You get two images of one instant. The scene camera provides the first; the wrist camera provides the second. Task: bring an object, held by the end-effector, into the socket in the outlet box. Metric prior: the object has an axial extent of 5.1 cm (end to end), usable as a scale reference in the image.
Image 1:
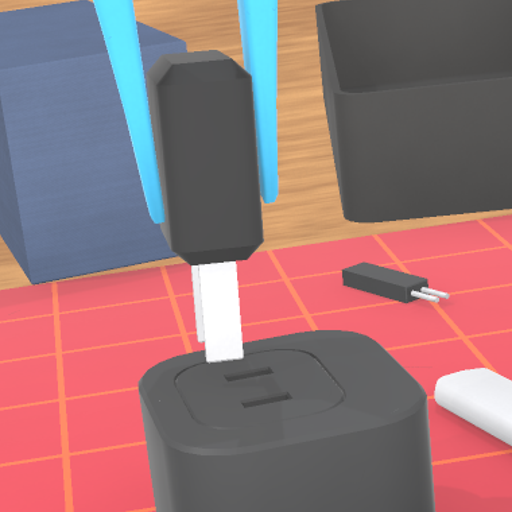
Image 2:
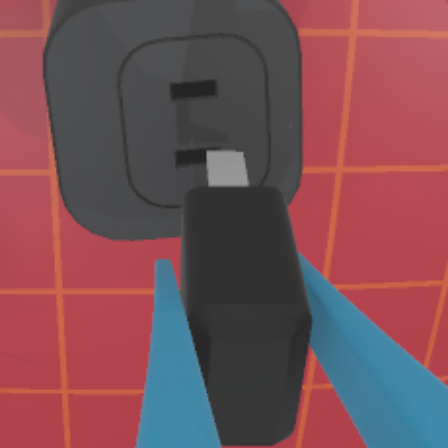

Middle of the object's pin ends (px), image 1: x=220, y=350
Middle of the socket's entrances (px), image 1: x=257, y=386
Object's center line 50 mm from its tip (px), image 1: x=196, y=63
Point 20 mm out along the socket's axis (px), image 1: x=244, y=275
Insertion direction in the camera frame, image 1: [0.11, 0.94, 0.33]
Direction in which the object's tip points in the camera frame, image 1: [0.08, 0.96, 0.27]
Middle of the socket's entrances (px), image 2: x=196, y=124
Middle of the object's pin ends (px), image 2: x=222, y=185
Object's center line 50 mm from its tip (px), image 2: x=244, y=389
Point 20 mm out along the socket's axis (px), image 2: x=206, y=177
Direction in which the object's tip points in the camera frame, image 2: [0.07, -0.47, 0.88]
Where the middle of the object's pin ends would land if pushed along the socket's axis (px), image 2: x=220, y=176
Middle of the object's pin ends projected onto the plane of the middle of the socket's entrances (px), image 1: x=222, y=370

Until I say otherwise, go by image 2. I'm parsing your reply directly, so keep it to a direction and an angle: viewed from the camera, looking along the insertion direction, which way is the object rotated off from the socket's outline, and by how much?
clockwise 4°

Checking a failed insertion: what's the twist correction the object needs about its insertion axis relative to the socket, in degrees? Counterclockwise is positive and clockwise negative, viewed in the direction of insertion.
4°

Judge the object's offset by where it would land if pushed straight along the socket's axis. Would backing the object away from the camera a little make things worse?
Yes

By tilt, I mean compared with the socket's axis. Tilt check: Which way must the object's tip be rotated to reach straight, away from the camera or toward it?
The tip must be rotated 3° away from the camera.

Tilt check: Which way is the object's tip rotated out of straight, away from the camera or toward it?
The tip is rotated 3° toward the camera.

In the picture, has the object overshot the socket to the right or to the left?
It has overshot to the right.

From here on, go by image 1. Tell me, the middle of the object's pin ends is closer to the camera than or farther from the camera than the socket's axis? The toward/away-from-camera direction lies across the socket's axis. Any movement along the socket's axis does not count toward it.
Farther

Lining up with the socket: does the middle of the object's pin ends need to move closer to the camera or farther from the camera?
Closer

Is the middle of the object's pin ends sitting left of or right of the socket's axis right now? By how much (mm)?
Left, 6 mm

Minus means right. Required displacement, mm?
-6 mm
